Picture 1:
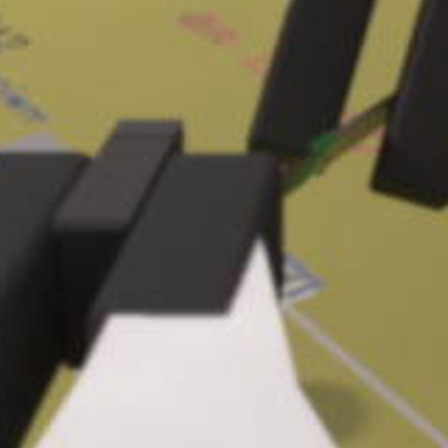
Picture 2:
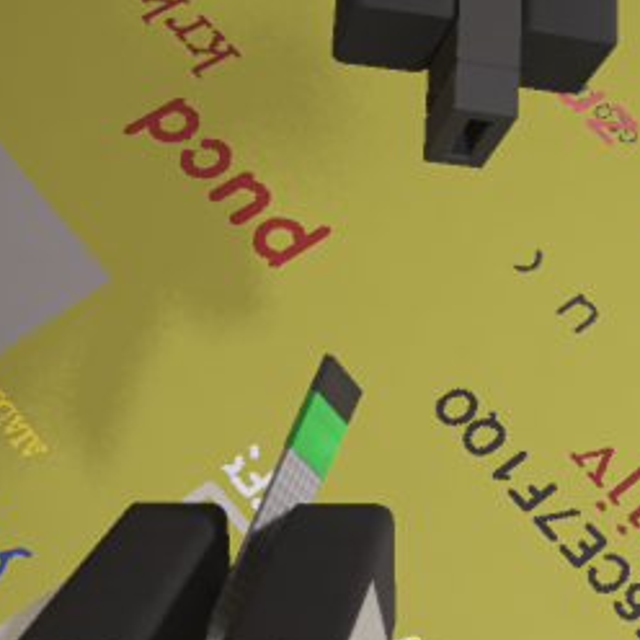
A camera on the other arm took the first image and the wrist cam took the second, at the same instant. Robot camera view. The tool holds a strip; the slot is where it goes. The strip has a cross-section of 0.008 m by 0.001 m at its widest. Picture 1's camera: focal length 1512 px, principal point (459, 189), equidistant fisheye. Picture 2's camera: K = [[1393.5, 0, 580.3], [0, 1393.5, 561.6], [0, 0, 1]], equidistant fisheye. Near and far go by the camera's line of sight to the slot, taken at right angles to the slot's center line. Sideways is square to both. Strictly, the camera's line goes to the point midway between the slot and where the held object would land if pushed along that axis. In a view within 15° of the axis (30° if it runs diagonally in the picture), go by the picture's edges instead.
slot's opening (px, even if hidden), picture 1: (154, 183)
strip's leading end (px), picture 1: (279, 184)
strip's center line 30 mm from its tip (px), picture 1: (381, 114)
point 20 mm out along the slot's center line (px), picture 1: (185, 124)
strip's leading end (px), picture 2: (344, 373)
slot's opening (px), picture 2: (468, 140)
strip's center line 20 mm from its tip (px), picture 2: (263, 556)
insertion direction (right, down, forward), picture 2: [0.01, -0.99, 0.13]
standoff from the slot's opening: 23.0 mm
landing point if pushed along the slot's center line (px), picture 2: (356, 158)
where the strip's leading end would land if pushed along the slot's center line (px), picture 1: (257, 260)
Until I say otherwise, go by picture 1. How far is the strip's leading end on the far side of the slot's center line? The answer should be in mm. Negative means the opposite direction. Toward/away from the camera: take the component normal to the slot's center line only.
3.6
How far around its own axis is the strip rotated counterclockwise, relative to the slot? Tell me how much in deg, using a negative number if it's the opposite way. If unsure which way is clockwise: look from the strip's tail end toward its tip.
34
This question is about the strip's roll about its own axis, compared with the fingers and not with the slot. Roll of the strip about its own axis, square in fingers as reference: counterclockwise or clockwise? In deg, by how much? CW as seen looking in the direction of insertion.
counterclockwise, 16 deg
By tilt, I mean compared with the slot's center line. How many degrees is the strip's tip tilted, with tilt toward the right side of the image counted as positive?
-19°
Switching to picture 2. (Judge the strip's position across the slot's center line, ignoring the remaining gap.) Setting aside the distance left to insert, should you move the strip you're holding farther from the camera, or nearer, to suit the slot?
Nearer
